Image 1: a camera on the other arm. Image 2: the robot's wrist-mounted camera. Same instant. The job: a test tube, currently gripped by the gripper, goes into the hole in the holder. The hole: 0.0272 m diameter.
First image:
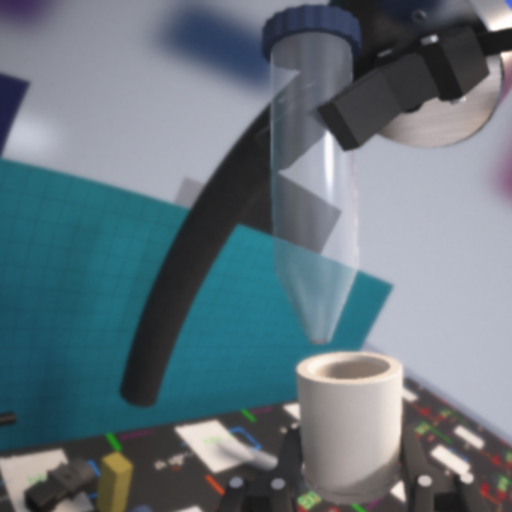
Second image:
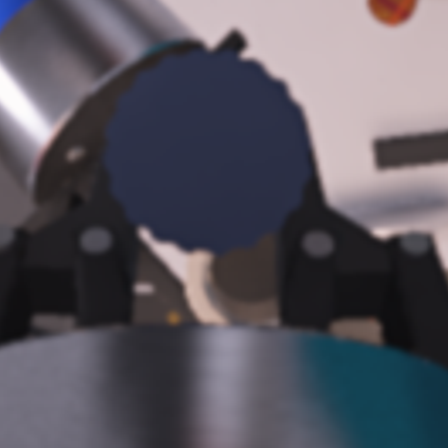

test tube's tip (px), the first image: [319, 341]
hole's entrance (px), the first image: [349, 365]
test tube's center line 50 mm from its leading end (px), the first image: [313, 169]
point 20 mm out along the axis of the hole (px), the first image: [347, 313]
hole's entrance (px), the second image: [259, 273]
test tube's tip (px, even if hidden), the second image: [208, 174]
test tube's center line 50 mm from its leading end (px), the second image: [208, 165]
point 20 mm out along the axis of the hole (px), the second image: [264, 281]
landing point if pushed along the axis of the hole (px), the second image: [208, 175]
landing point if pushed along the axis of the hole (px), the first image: [321, 394]
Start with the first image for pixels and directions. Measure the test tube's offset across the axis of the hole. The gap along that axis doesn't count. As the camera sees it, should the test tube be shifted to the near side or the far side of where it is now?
the far side
